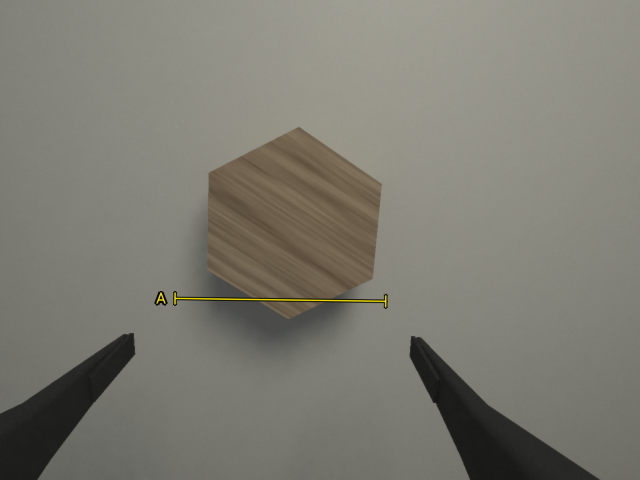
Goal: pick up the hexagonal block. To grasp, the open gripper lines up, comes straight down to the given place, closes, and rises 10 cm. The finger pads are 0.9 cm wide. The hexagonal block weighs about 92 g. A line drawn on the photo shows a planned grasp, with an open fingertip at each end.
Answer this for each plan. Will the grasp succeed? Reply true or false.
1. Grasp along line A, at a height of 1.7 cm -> false
